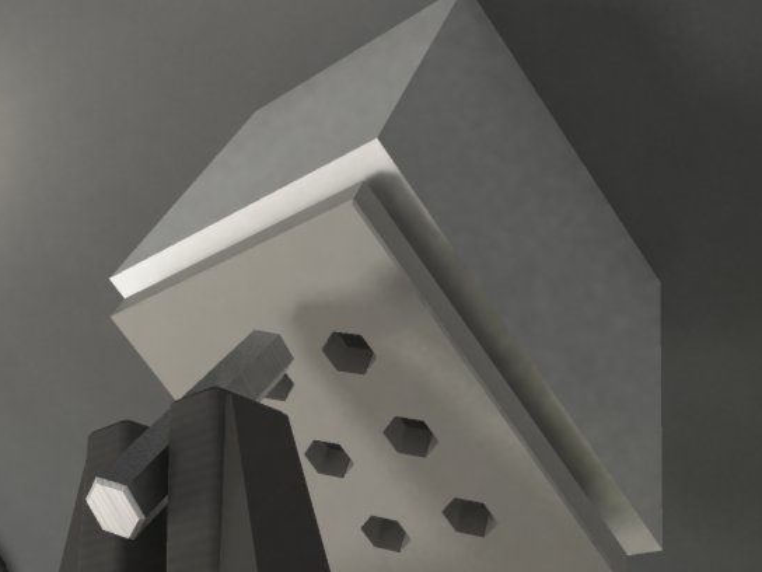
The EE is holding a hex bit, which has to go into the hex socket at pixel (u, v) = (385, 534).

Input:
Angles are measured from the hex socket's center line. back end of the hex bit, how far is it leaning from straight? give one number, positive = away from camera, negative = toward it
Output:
-7.6°
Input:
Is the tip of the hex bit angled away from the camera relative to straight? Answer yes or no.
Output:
yes
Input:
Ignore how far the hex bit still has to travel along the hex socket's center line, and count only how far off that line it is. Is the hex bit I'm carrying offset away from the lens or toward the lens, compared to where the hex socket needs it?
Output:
It's offset toward the lens.
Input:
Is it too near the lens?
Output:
Yes
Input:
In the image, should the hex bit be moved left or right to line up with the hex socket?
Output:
Right
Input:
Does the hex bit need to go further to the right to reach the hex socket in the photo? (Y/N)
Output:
Y
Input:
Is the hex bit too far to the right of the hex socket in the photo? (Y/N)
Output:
N
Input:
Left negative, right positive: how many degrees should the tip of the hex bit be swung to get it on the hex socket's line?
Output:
-8.5°
